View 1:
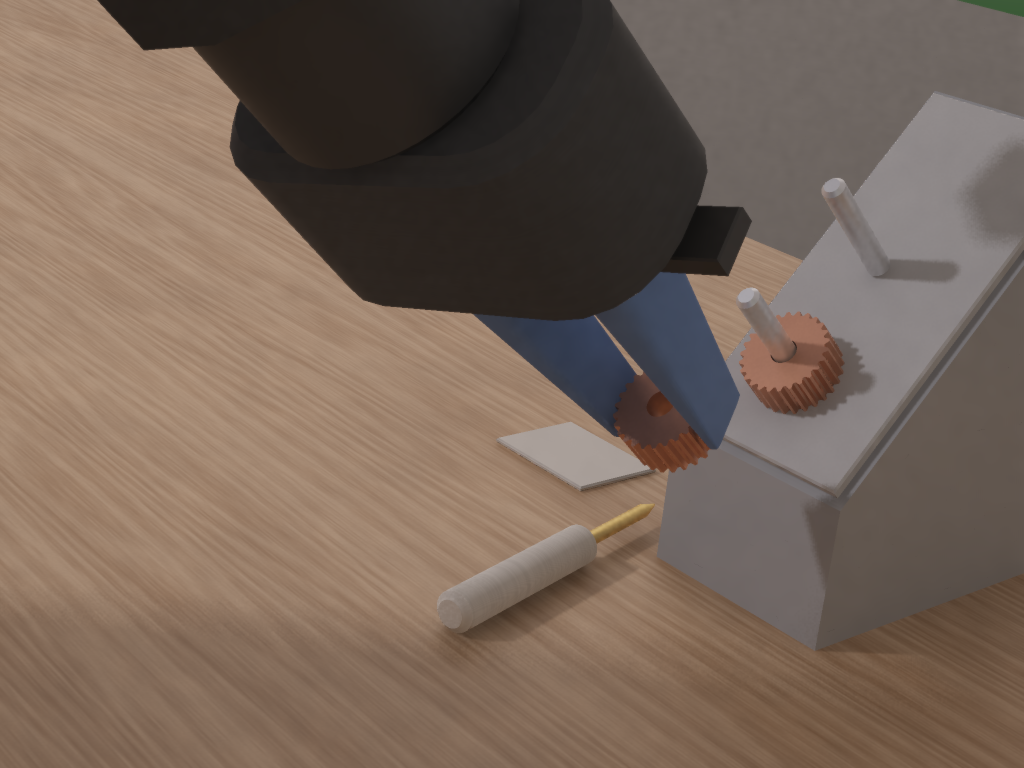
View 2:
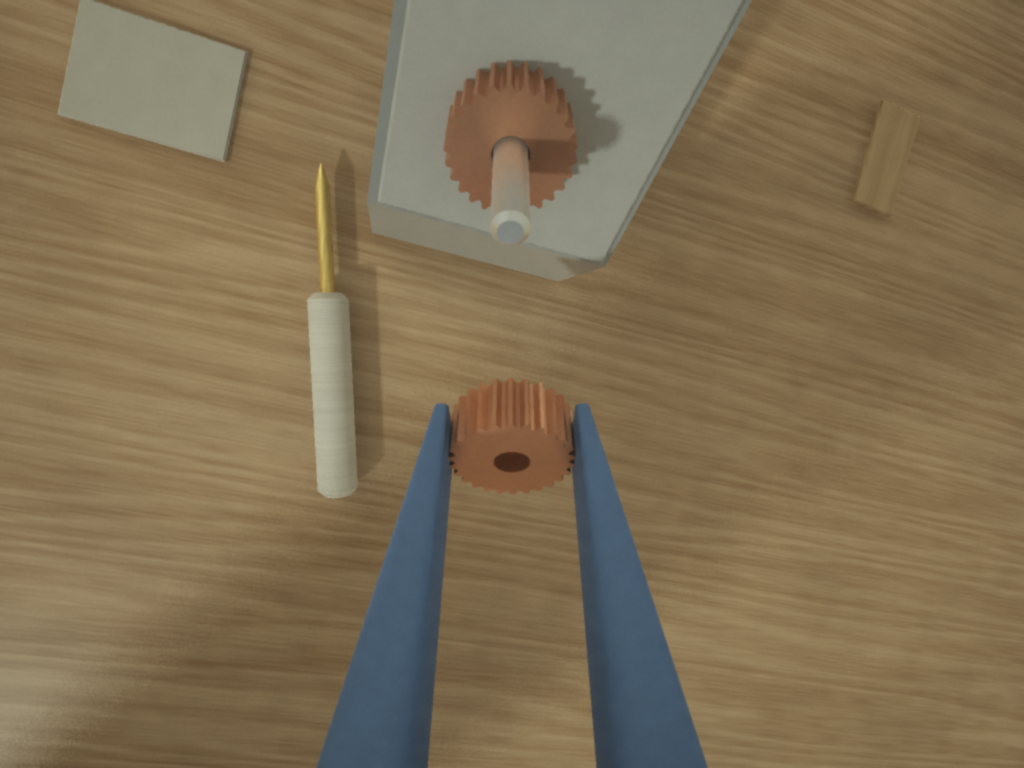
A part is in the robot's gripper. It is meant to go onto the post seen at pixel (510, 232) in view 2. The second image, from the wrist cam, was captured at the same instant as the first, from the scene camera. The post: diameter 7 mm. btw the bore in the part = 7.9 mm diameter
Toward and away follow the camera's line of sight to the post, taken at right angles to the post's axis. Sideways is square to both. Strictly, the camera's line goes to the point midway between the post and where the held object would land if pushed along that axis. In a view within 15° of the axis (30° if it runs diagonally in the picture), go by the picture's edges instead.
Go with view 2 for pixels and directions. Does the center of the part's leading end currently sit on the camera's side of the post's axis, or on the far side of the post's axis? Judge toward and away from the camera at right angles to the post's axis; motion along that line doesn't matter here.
Far side
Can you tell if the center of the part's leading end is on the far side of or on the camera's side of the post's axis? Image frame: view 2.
Far side
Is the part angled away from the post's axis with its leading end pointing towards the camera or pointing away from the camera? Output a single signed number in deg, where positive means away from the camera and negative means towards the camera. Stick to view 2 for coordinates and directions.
0
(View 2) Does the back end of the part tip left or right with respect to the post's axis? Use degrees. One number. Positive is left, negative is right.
0
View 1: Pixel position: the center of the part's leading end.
(679, 428)
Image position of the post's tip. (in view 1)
(746, 295)
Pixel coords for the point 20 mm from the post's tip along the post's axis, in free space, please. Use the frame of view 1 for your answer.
(716, 251)
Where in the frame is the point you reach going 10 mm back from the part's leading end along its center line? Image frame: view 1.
(663, 407)
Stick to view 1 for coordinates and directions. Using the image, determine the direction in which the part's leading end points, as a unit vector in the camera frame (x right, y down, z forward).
[0.48, 0.54, 0.69]
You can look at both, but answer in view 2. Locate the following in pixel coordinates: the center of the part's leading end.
(511, 417)
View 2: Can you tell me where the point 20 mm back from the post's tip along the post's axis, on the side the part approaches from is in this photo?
(510, 311)
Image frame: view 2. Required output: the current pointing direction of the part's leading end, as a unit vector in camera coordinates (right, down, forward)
[0.00, -0.75, 0.66]
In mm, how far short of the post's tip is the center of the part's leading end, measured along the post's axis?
4.7 mm
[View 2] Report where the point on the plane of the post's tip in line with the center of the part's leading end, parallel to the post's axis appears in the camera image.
(511, 401)
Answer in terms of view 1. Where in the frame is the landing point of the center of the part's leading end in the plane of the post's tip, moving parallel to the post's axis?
(687, 437)
